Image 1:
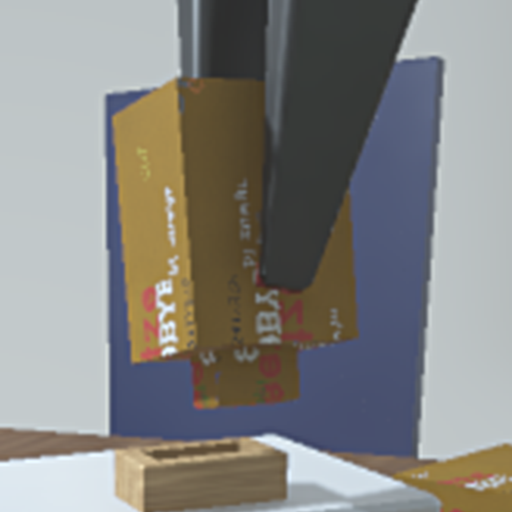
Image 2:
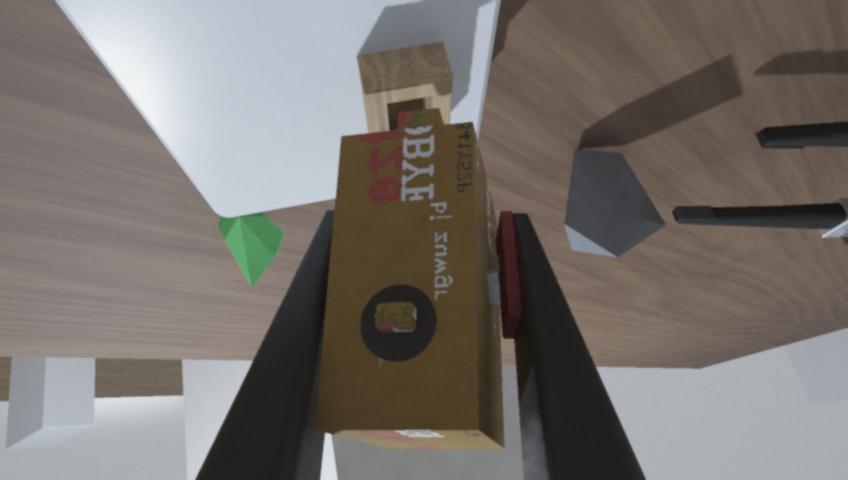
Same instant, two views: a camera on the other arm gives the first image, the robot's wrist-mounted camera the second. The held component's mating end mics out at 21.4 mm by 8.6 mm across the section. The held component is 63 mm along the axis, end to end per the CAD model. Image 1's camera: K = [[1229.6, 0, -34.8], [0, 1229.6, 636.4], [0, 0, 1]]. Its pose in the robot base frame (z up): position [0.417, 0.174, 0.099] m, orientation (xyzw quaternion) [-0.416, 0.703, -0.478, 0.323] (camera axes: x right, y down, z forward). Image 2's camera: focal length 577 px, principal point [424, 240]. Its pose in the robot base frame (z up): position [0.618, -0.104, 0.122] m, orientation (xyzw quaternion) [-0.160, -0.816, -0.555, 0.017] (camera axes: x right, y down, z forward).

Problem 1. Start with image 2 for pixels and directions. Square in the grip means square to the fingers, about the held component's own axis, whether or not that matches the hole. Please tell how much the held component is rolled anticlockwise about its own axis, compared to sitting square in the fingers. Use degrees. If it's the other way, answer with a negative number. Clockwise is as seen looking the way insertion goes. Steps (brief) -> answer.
Across its tip, its midline runs from [411, 139] to [448, 135]
Square in the fingers, that would run from [411, 137] to [448, 137]
So it's rolled about 13° anticlockwise
Answer: 13
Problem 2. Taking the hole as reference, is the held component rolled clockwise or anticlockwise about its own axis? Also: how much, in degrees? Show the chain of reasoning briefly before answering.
Across its tip, its midline runs from [411, 139] to [448, 135]
Matched to the hole, that would run from [411, 137] to [448, 137]
So it's rolled about 13° anticlockwise
Answer: 13° anticlockwise
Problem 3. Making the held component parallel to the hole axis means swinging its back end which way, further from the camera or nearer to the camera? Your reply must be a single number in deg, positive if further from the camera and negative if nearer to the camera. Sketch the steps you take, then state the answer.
If it were straight, the held component would be seen about 58° from end-on
It's seen about 57° from end-on
Its back end leans 58 - 57 = 1° nearer to the camera, so its tip points further from the camera
Answer: 1
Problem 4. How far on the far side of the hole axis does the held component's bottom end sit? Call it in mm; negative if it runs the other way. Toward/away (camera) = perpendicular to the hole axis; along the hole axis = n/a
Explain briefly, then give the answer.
Image 2: tip at [429, 137], hole at [410, 129]
Image 1: tip at [247, 404], hole at [199, 450]
Let g be the gap along the axis, d the offset away from image 2's camera, and s the offset to the right in image 2
s ≈ 3.8 mm
In image 2 it looks 2.6 mm out along the axis: 0.84 g + 0.55 d - 0.01 s = 2.6
In image 1 it looks 10.2 mm across the axis (right is positive): -0.87 d + 0.49 s = 10.2
Solving: g = 9.4 mm, d = -9.6 mm
Answer: -9.6
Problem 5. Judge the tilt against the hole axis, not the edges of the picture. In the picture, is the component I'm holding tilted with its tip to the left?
No
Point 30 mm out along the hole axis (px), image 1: [200, 309]
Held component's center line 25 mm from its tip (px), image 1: [239, 285]
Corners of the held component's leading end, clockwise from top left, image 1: [197, 409], [219, 405], [298, 399], [274, 403]
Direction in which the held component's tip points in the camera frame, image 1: [0.10, 0.99, 0.12]
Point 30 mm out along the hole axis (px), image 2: [437, 241]
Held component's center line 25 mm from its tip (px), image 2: [427, 242]
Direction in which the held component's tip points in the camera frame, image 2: [0.02, -0.92, 0.39]
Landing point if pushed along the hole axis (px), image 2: [420, 102]
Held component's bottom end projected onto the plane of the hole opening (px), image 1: [246, 448]
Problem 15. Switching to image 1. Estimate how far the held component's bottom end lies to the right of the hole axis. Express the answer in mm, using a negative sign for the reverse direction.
10.2
